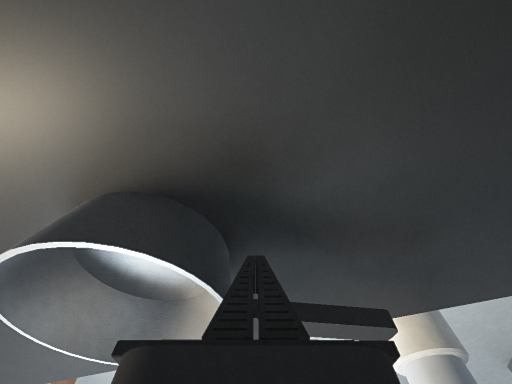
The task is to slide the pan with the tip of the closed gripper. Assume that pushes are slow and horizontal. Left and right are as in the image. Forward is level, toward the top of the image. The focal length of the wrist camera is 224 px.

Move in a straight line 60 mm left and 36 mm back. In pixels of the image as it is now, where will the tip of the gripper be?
(168, 292)

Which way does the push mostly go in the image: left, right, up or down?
left

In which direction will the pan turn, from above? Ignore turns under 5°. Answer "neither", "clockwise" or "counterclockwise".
neither
